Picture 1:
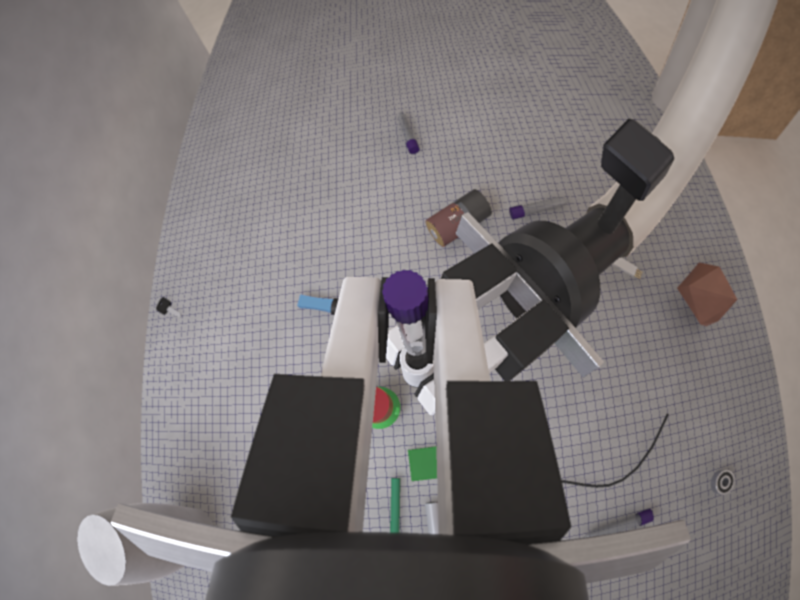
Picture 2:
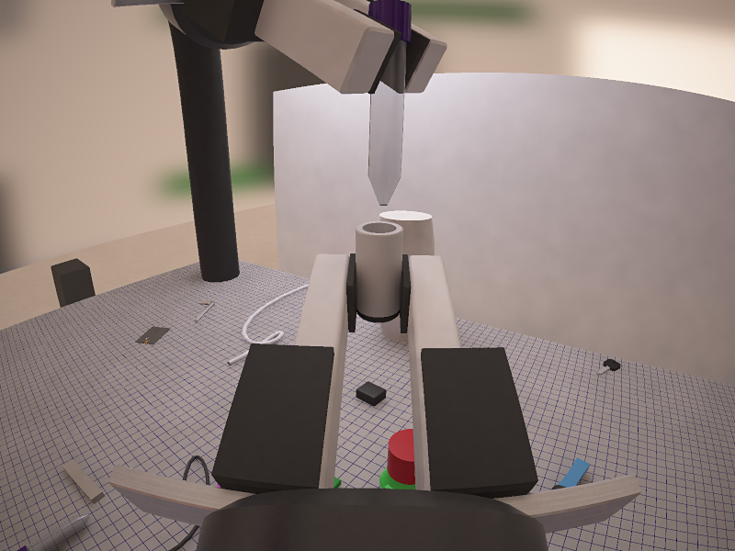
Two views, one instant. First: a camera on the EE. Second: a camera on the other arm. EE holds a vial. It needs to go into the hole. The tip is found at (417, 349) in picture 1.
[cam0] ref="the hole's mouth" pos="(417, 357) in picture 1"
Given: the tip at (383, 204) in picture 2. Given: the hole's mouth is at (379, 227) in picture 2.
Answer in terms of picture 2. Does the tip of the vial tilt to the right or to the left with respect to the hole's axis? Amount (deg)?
2 degrees left

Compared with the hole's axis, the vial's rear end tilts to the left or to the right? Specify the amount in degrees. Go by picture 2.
2 degrees right

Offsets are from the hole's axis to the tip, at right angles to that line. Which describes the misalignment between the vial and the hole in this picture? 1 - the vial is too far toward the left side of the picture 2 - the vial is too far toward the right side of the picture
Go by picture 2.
2

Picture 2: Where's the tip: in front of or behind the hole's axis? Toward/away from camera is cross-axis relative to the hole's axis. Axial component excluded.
In front

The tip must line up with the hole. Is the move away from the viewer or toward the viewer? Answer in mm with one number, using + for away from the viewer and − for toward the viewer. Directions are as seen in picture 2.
1.2

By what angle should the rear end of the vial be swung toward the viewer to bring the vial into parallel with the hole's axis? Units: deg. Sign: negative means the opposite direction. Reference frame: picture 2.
2
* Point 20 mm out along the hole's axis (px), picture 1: (416, 346)
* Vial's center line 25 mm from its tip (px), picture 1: (414, 332)
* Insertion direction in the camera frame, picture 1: [0.05, 0.38, 0.92]
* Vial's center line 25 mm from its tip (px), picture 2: (386, 131)
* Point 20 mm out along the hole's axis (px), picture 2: (379, 171)
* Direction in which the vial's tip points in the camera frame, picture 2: [-0.03, 0.92, 0.39]
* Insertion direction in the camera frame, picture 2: [0.00, 0.91, 0.42]
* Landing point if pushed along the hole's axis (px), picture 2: (383, 228)
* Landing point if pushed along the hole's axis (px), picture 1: (417, 354)
